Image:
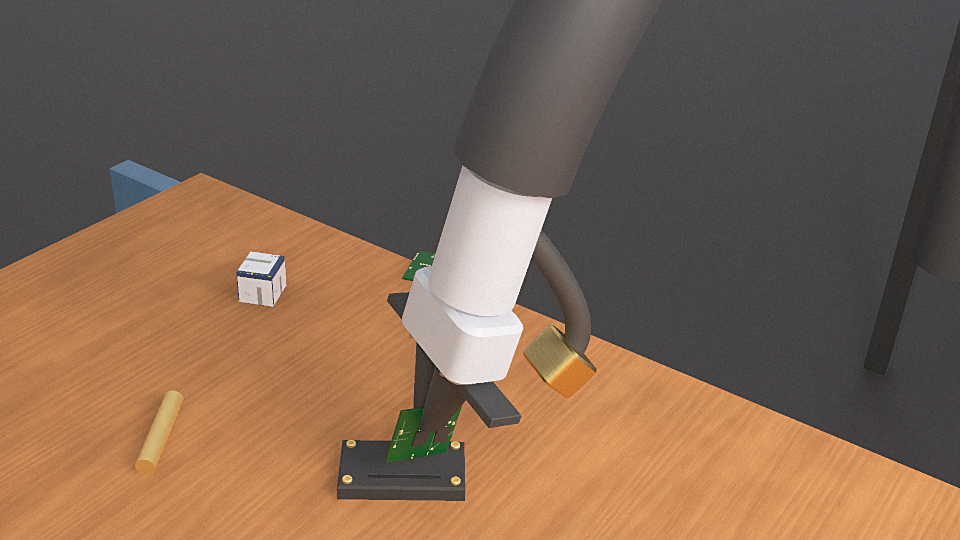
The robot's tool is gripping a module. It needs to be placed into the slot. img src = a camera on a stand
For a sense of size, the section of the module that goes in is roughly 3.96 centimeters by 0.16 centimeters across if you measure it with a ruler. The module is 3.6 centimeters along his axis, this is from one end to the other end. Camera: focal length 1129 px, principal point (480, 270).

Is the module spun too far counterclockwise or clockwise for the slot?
Counterclockwise
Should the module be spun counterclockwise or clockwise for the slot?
Clockwise
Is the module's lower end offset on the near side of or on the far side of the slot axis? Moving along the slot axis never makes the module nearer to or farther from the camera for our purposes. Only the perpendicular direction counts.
Far side
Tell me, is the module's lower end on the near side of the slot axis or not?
No
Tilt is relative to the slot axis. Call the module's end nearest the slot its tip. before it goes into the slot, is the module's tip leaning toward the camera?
yes
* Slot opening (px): (404, 476)
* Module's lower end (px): (415, 456)
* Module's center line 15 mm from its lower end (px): (422, 436)
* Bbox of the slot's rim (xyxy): [368, 473, 440, 478]
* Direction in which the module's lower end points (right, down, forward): [-0.28, 0.84, 0.46]
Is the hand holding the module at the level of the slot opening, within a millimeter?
No
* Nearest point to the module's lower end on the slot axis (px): (404, 460)
